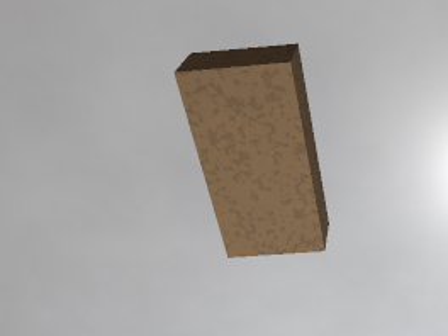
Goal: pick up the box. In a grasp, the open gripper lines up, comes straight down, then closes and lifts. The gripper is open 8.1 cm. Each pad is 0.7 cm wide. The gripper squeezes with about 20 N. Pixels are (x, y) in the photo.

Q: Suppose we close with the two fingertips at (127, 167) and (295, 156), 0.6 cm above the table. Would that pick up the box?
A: No
